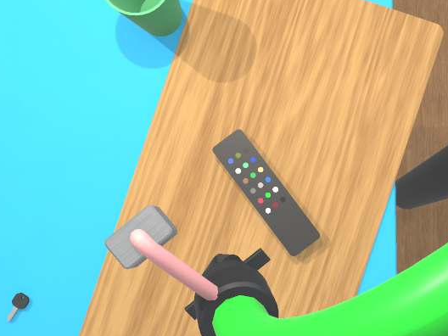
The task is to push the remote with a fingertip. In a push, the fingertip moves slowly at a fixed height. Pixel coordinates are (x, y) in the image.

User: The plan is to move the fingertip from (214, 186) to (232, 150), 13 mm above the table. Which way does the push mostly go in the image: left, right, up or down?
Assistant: up

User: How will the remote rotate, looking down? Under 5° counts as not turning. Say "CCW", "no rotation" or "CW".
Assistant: CW
